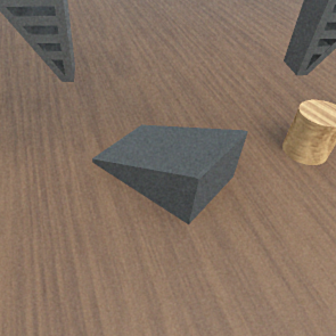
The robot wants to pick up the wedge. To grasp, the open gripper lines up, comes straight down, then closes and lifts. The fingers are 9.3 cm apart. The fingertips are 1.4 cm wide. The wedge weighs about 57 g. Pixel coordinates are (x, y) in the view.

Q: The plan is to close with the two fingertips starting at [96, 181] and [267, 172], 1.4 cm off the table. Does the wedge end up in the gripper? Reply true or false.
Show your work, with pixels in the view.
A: Way in: clear.
The fingers overlap it by 1.9 cm from their tips.
They meet a corner or a slope.
That's too steep for friction to hold.
Answer: false
